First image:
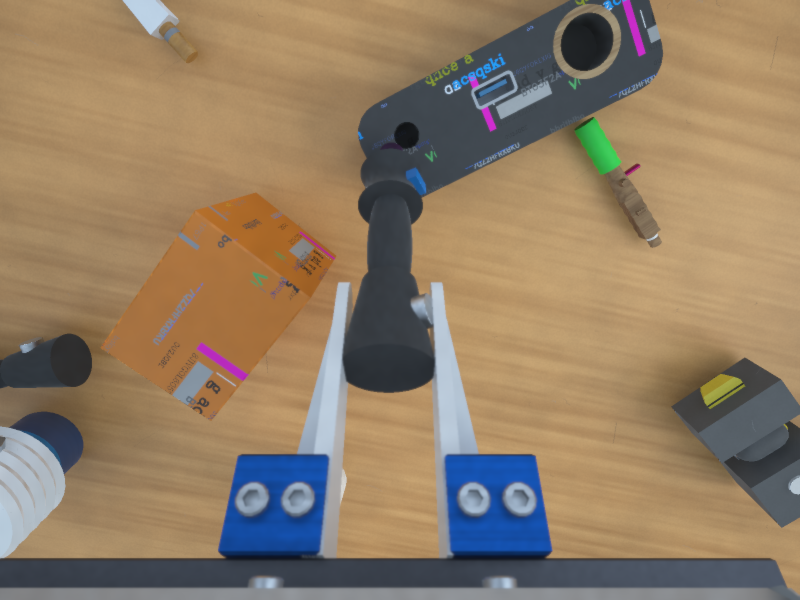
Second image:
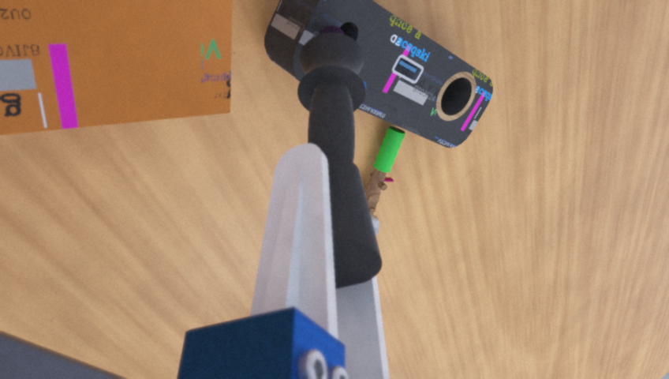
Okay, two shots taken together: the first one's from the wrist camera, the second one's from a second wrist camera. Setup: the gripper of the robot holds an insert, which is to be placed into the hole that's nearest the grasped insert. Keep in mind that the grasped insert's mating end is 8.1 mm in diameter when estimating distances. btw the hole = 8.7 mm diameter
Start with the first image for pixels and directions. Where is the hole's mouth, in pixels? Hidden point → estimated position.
(406, 135)

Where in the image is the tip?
(391, 152)

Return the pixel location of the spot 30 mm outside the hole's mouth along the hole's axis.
(407, 132)

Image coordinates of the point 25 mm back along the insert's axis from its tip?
(390, 201)

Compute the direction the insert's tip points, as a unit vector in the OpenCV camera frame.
[0.00, -0.79, 0.61]

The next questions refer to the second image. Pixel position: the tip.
(331, 36)

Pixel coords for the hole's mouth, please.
(347, 35)

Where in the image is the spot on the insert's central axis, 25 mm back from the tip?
(331, 87)

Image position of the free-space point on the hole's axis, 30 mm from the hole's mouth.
(401, 63)

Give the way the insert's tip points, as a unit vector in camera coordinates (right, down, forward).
[0.00, -0.79, 0.61]

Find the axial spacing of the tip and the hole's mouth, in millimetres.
2

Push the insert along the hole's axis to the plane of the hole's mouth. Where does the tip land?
(328, 34)

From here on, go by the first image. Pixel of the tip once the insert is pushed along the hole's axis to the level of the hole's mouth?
(391, 152)

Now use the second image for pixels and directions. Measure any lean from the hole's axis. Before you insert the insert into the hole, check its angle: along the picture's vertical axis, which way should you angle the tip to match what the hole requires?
Down

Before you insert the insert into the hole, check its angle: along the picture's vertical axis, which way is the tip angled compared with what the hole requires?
Up

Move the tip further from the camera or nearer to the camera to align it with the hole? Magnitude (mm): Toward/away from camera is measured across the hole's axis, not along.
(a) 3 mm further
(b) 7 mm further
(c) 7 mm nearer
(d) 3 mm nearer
b

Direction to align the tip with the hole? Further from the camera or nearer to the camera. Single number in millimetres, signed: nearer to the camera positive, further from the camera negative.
-7

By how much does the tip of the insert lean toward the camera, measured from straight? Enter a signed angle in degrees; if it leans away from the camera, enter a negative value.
-17°

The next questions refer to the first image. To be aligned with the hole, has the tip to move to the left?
no
